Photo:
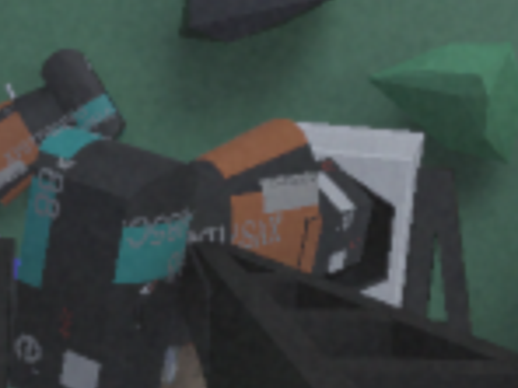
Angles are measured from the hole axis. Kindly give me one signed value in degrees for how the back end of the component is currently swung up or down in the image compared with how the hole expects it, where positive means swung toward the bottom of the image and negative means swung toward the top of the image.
-2°

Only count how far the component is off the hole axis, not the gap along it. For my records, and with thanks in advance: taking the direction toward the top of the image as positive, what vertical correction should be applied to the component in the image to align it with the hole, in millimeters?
-4.1 mm

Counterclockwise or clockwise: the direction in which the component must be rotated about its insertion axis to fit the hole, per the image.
counterclockwise

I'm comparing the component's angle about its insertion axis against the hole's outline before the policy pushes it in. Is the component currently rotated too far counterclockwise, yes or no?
No.

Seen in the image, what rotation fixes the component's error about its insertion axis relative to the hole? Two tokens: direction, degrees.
anticlockwise 7

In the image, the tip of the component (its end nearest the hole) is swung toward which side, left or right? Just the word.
right

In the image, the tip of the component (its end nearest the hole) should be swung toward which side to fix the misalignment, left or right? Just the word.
left

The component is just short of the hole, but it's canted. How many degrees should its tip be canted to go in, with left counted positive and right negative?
+20°
